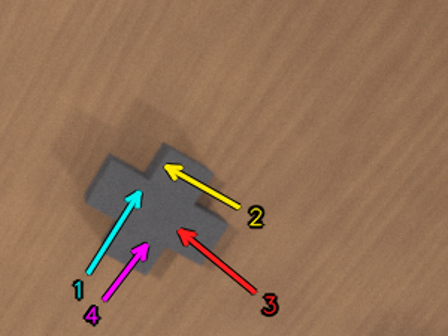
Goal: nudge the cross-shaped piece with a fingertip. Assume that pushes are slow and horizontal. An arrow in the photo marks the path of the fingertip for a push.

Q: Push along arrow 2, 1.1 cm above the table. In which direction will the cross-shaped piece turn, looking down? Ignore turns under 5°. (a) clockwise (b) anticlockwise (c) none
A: b

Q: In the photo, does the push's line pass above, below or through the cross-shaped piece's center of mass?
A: Above it

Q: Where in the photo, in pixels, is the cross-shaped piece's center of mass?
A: (154, 209)

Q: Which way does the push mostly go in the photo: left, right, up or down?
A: left

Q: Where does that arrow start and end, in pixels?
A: From (238, 207) to (167, 167)
